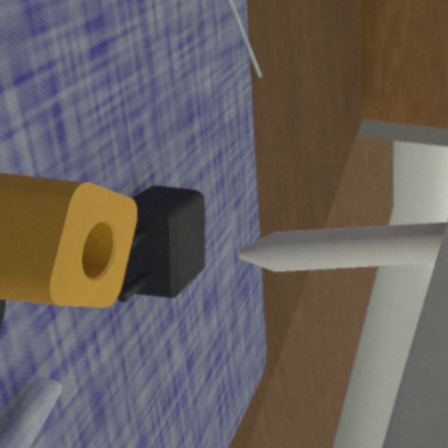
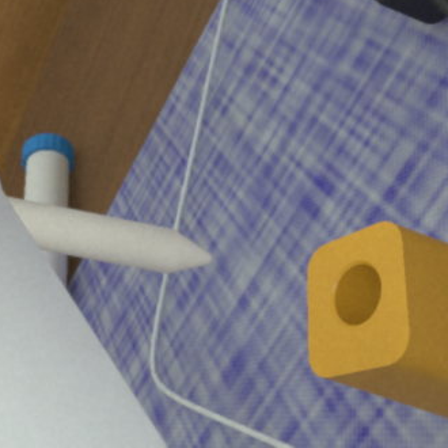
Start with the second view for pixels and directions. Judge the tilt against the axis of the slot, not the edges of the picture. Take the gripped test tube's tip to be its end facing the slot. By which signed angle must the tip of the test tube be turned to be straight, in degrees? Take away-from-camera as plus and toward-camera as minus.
+6°
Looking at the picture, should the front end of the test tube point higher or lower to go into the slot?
lower
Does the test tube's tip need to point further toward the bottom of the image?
Yes
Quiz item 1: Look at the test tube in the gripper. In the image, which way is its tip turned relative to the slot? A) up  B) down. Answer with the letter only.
A
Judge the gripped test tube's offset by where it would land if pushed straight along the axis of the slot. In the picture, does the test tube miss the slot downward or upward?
It misses downward in the picture.
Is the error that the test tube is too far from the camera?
Yes
